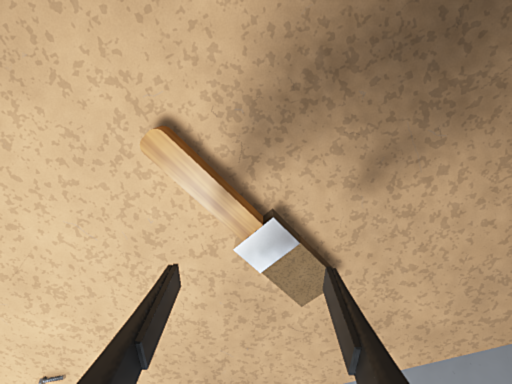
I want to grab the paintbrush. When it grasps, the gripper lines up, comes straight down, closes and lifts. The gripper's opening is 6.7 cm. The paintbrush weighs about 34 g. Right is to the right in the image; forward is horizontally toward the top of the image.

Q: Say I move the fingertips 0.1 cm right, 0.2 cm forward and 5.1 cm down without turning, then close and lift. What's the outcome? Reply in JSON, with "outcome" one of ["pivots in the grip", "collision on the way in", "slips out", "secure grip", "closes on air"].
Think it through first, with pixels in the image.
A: Open fingertips: [204, 218] and [307, 220]
Their height above the table: 0.7 cm
Way in: clear.
The fingers overlap it by 0.6 cm from their tips.
Width at the pads: 4.7 cm
Once gripped, the pads press on it about 10° from head-on.
Weight: about 34 g
Center of mass: [255, 231], 0.9 cm horizontally from the middle of where it's gripped
The pads can hold that.
Answer: {"outcome": "secure grip"}
